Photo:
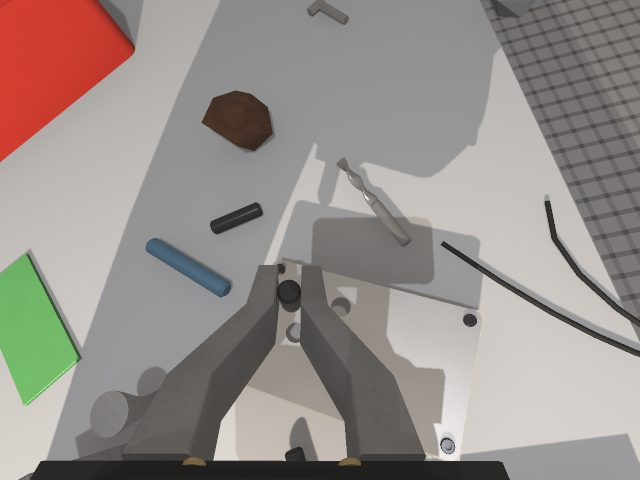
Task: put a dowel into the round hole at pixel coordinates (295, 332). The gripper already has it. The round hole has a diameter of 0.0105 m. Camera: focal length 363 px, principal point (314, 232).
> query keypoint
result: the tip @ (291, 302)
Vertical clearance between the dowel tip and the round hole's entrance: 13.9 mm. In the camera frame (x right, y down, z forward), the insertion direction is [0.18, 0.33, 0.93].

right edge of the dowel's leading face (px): (299, 302)
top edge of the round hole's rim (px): (295, 322)
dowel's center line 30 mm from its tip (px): (289, 293)
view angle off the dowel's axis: 8°
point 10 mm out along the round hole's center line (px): (291, 330)
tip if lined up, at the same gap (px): (289, 330)
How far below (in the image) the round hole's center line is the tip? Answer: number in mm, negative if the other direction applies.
-13
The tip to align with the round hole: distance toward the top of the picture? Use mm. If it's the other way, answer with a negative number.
-13
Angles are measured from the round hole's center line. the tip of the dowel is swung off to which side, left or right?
left
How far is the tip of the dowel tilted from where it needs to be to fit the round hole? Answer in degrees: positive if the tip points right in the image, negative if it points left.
-12°
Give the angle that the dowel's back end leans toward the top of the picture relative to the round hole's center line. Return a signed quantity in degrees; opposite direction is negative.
-1
